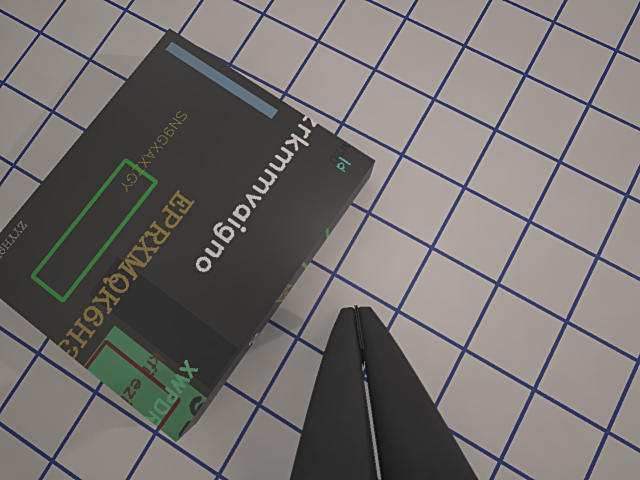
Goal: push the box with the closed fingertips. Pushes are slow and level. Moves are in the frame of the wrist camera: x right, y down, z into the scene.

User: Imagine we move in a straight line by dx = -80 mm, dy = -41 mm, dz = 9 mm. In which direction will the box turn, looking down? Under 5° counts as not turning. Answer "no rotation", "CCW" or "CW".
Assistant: no rotation

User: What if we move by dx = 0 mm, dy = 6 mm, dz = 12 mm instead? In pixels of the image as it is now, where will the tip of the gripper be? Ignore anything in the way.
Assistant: [353, 320]

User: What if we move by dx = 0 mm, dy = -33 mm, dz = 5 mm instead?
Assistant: [354, 241]

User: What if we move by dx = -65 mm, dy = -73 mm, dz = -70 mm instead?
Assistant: [127, 84]

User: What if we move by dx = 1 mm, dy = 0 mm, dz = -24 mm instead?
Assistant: [363, 327]
